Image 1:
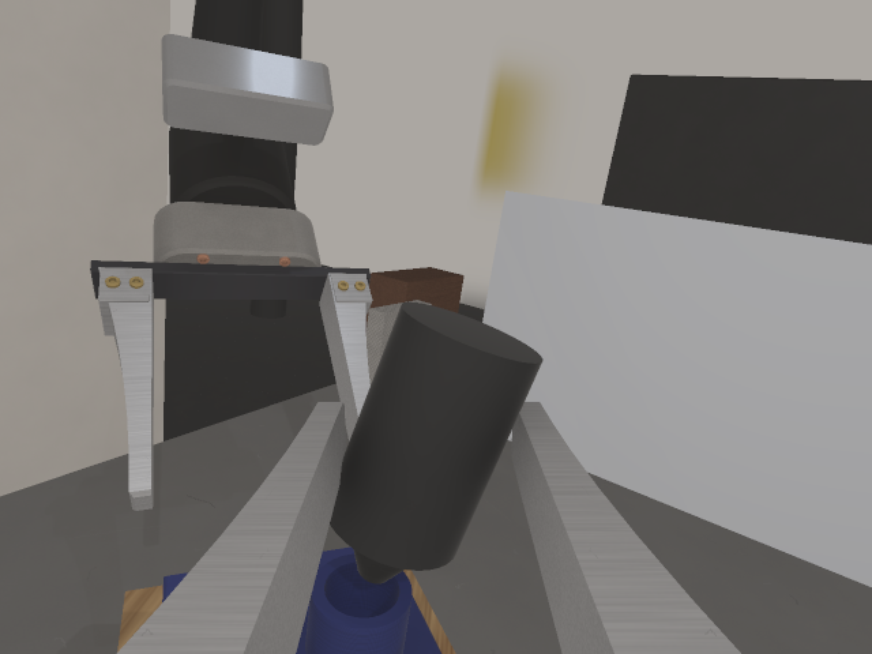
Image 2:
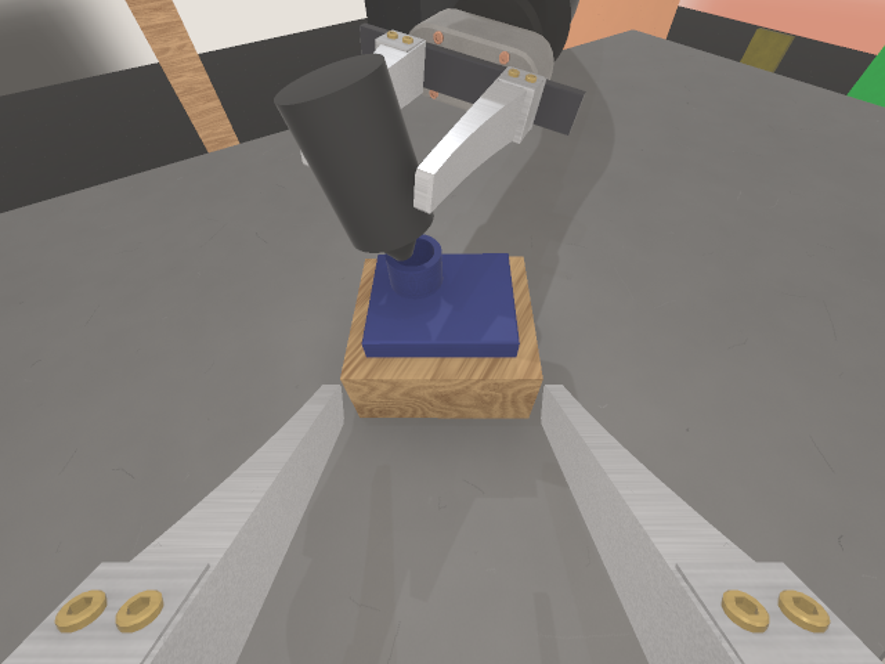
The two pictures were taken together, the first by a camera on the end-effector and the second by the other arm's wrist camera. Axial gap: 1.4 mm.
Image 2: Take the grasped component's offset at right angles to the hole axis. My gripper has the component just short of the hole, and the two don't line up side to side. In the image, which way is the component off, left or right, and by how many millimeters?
Left, 4.2 mm
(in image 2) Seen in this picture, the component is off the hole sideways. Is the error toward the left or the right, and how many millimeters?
Toward the left, 4.2 mm
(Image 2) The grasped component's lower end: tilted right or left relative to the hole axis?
right
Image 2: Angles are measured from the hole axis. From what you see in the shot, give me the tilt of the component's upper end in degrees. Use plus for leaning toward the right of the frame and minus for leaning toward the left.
-12.2°
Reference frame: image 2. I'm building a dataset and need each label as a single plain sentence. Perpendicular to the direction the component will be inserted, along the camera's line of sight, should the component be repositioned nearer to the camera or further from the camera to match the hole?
It should be repositioned further from the camera.
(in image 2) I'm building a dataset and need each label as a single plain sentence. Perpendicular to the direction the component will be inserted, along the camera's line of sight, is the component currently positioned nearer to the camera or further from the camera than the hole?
It is positioned nearer to the camera.
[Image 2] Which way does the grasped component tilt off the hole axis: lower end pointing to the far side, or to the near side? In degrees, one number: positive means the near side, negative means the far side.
4.9
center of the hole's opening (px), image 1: (362, 588)
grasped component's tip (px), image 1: (372, 571)
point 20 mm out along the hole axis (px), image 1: (371, 519)
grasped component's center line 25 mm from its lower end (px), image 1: (406, 490)
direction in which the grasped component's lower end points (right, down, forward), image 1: [-0.36, 0.91, 0.20]
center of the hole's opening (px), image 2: (413, 251)
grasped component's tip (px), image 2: (404, 254)
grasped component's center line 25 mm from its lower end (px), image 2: (382, 204)
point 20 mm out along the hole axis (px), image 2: (408, 213)
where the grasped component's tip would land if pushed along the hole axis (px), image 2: (404, 256)
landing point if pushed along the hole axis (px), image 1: (372, 576)
